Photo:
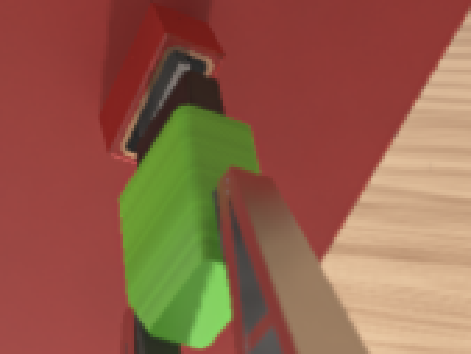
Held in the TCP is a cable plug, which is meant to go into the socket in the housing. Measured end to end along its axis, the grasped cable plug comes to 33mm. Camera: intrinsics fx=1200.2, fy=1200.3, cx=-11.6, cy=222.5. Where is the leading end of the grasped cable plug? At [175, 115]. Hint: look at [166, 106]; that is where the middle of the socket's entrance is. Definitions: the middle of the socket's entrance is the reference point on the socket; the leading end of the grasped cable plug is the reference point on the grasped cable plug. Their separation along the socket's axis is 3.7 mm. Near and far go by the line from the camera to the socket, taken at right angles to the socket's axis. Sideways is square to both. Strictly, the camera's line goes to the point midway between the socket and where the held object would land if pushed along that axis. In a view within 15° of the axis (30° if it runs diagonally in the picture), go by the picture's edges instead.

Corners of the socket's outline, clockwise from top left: [171, 48], [210, 62], [160, 163], [122, 149]
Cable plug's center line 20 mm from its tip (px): [191, 223]
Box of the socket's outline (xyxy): [122, 48, 210, 163]
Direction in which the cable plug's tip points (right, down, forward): [0.01, -0.71, 0.71]
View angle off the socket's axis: 23.9°
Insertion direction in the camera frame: [-0.01, -0.46, 0.89]
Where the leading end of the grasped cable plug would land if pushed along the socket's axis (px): [171, 104]
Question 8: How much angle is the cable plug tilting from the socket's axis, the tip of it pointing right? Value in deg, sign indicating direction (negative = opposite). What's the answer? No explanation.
+8.2
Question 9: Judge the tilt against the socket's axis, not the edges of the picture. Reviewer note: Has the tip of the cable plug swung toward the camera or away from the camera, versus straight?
The tip has swung 15.4° toward the camera.
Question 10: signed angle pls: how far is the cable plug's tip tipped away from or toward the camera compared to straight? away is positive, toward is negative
-15.4°
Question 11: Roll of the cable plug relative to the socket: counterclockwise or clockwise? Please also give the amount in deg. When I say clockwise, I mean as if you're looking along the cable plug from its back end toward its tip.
0.0°
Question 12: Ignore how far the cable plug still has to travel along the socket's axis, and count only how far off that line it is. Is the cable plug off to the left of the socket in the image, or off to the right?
It's off to the right.
